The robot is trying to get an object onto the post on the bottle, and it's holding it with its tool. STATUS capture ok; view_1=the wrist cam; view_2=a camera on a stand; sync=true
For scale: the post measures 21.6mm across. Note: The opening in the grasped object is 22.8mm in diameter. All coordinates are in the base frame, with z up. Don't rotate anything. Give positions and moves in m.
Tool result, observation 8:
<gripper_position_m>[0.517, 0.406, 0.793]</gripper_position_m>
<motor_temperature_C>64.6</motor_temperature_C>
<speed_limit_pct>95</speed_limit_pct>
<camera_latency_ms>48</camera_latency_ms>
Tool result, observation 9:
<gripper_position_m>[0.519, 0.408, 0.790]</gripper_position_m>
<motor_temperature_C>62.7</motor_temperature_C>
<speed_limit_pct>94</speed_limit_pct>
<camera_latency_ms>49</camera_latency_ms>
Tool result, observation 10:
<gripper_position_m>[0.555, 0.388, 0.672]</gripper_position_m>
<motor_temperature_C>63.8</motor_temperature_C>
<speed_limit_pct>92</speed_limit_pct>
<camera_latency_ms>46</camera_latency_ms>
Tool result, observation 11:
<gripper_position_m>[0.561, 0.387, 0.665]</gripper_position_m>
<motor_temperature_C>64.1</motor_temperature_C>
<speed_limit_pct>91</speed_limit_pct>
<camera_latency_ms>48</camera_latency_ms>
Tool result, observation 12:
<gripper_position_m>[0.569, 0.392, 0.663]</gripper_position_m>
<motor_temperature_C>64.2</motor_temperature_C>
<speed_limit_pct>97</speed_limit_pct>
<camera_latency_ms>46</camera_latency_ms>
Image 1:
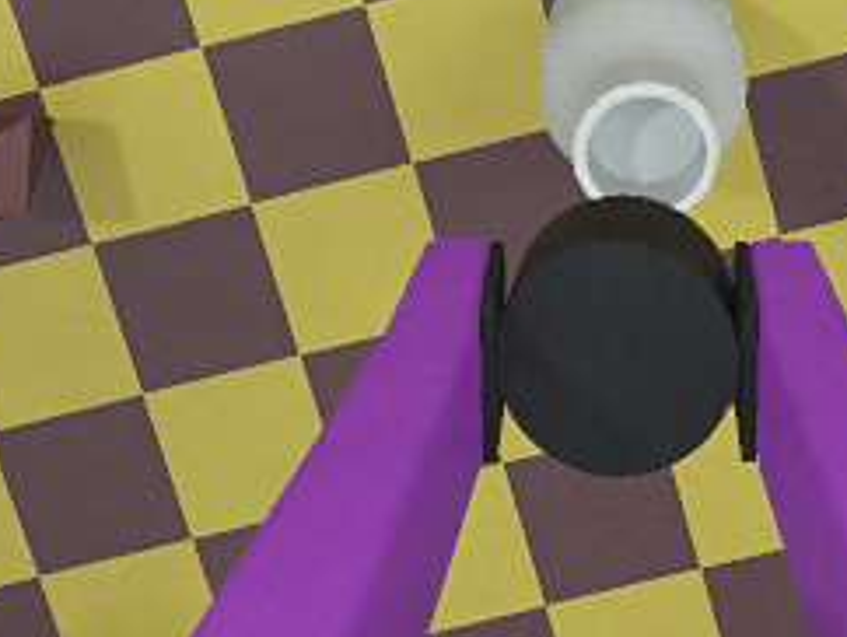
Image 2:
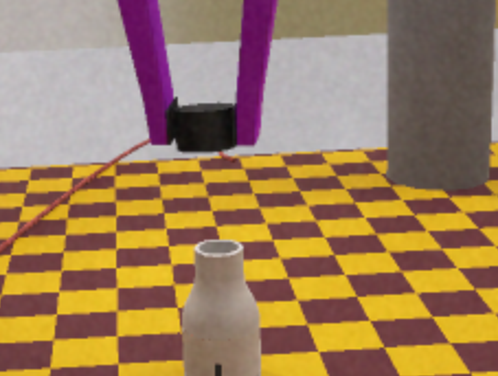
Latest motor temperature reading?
64.2 C
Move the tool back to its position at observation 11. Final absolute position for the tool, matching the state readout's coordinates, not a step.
[0.561, 0.387, 0.665]
